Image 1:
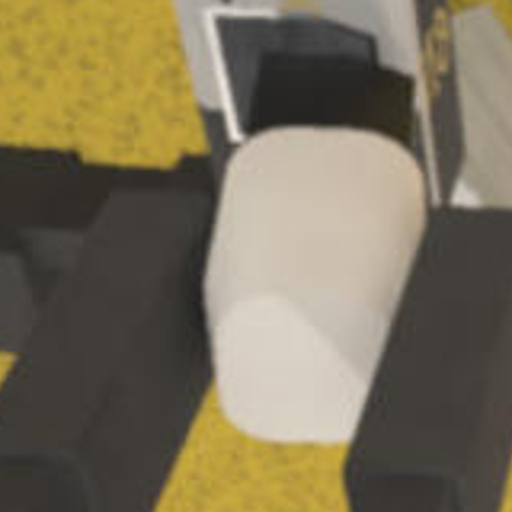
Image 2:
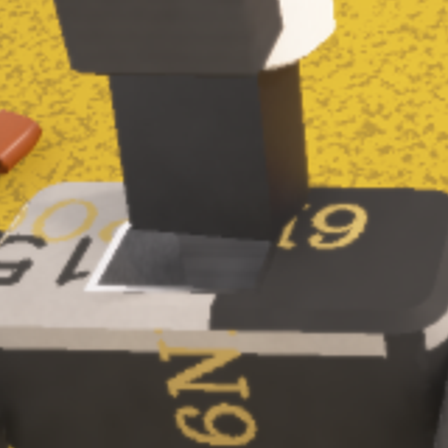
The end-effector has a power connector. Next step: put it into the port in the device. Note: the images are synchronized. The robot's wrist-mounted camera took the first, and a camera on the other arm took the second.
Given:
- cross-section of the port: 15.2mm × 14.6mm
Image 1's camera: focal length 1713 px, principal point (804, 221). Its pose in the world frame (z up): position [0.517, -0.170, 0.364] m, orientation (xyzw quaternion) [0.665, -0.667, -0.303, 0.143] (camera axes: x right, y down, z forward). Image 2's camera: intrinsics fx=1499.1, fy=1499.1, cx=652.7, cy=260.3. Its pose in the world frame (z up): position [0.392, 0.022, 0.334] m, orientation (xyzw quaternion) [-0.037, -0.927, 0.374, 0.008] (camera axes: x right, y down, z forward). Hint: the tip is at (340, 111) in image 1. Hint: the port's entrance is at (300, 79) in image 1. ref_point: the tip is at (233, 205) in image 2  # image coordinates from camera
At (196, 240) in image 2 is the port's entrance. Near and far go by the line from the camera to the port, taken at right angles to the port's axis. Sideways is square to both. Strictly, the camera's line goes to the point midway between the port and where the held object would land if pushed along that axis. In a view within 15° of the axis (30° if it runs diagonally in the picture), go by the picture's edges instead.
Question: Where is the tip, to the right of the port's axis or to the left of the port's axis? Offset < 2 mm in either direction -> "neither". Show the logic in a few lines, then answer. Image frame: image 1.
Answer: Tip at (340, 111), port at (300, 79)
Gap along the axis ≈ 1.4 mm
Pushed straight in, it lands at (344, 103)
Its miss has a component of 49.7 px right
Scale that way ≈ 10.26 px/mm
Offset = 49.7 / 10.26 = 4.8 mm
So: right
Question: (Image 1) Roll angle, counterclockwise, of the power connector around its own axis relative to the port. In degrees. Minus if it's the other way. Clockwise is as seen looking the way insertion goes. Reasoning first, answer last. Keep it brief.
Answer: Across its tip, its midline runs from (264, 108) to (415, 115)
Matched to the port, that would run from (265, 115) to (414, 107)
So it's rolled about 7° clockwise
So: -7
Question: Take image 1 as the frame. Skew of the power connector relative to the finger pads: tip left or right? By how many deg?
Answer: 10 deg left
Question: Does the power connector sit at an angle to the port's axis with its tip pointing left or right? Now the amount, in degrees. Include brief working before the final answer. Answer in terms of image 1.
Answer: Tip at (340, 111)
30 mm back along its center line: (315, 309)
If it were straight, that would be at (255, 306)
The difference has a component of 55.9 px right
At about 11.77 px/mm, that's 55.9 / 11.77 = 4.7 mm
Its rear end leans asin(4.7 / 30) = 9° that way, so its tip points left
So: 9 deg left
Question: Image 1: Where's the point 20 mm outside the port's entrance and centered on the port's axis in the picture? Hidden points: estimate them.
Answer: (242, 200)
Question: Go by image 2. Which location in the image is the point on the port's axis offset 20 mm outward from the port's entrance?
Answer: (156, 55)
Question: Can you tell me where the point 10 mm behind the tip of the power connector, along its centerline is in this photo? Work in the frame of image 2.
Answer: (222, 109)
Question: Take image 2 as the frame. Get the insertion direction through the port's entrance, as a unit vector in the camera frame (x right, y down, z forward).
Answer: [0.00, 0.81, 0.59]
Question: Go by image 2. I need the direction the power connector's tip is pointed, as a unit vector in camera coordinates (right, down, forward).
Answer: [-0.02, 0.90, 0.44]
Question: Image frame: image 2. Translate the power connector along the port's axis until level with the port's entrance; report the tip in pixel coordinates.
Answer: (236, 217)
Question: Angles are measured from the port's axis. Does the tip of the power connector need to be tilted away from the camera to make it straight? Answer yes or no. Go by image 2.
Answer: yes
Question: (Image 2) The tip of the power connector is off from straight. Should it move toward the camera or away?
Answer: away
